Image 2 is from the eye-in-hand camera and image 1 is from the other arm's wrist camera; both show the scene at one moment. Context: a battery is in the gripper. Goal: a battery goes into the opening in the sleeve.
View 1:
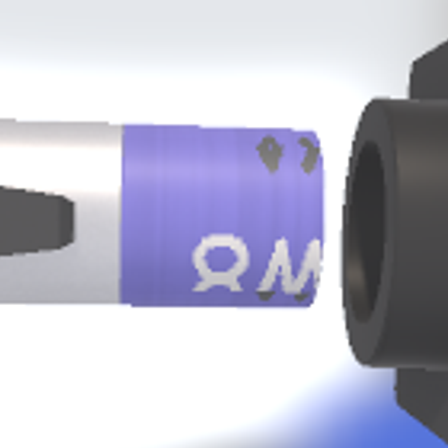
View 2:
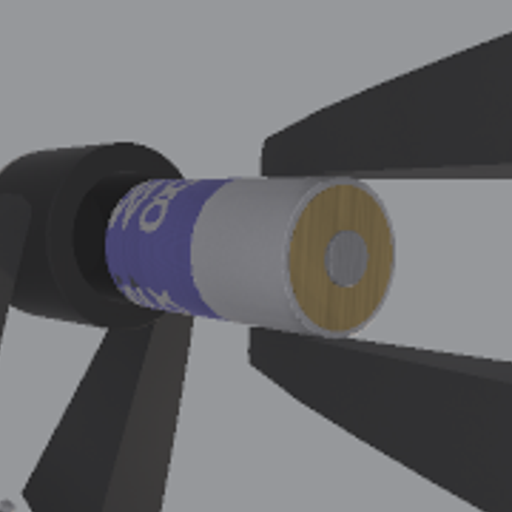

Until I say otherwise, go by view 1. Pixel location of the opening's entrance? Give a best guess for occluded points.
(364, 232)
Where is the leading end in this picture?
(310, 219)
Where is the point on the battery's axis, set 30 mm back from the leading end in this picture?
(101, 214)
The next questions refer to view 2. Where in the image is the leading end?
(158, 244)
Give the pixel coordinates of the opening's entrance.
(128, 236)
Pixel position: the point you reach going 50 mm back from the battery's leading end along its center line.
(343, 258)
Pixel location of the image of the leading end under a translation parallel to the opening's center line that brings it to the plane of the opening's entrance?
(134, 242)
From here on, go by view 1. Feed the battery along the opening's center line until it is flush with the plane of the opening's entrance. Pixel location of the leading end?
(366, 221)
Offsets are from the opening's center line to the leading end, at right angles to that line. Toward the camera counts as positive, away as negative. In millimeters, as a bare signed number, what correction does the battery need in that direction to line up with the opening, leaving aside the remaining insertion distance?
-1.2
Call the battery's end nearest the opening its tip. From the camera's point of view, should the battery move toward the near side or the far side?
Toward the far side.
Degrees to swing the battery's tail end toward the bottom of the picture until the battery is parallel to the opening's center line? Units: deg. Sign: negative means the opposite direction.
-1
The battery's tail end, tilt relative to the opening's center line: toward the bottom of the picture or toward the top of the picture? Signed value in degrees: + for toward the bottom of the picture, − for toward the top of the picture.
1
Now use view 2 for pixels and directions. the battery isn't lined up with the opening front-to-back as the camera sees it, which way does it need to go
forward, toward the camera
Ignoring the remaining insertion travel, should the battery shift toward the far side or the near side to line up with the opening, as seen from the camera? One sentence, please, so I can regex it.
It should shift toward the near side.
